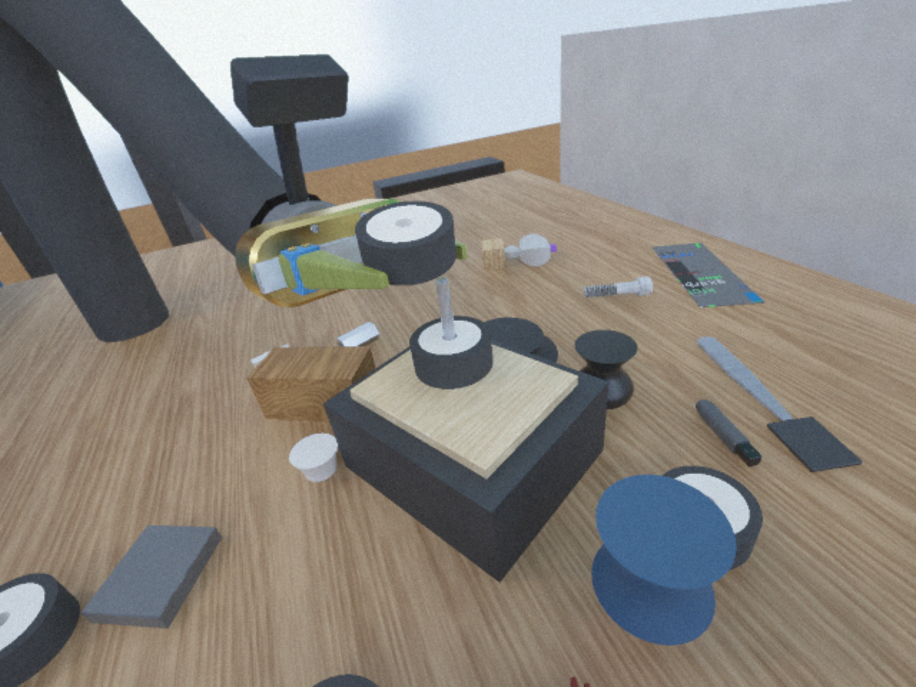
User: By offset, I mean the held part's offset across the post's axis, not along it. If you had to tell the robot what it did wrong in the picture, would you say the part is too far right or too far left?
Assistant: I'd say it's too far left.
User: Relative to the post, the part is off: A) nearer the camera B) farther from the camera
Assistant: A
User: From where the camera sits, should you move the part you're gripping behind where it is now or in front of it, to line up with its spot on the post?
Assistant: Behind
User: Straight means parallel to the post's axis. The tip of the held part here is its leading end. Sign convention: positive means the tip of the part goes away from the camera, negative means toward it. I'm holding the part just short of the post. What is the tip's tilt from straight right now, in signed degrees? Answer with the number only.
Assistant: 9.3
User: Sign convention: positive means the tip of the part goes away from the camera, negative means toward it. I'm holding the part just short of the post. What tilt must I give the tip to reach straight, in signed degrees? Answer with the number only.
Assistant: -9.3
